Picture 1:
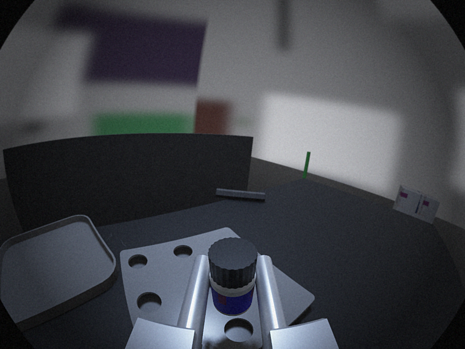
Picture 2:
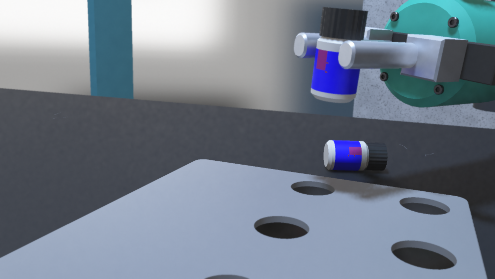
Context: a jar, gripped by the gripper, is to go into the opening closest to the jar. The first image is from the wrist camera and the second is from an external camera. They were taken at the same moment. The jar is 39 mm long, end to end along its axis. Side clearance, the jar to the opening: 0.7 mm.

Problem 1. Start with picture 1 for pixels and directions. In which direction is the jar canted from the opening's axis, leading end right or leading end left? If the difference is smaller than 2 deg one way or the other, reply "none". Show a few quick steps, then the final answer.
Leading end at (232, 302)
30 mm back along its center line: (232, 267)
If it were straight, that would be at (239, 267)
The difference has a component of 6.3 px left
At about 2.39 px/mm, that's 6.3 / 2.39 = 2.6 mm
Its top leans asin(2.6 / 30) = 5° that way, so its leading end points right
Final answer: Right
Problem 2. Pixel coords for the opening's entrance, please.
(238, 329)
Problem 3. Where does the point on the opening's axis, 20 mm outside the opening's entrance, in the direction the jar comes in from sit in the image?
(242, 320)
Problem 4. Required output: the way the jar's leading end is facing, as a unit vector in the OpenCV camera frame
[0.00, 0.96, 0.26]
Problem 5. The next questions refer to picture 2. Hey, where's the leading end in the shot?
(332, 98)
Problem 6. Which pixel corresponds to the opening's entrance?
(312, 187)
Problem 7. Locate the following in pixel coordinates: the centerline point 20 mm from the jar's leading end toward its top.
(338, 54)
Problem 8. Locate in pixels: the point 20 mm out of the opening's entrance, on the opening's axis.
(315, 148)
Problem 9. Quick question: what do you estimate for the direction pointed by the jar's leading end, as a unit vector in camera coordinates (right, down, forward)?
[-0.08, 0.95, 0.30]
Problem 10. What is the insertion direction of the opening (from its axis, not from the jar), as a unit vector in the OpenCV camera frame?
[-0.04, 0.97, 0.22]
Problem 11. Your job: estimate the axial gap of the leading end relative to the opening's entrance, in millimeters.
45.4
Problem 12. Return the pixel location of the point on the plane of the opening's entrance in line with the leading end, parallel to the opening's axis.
(324, 193)
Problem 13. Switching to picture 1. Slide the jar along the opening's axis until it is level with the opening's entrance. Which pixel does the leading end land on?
(226, 329)
